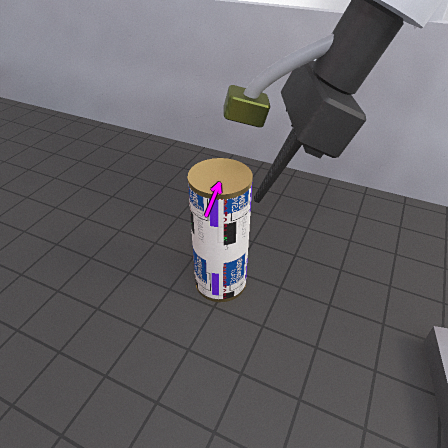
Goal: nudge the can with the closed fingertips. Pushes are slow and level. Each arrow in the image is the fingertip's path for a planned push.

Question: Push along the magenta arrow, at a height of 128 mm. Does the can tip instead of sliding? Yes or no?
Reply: Yes
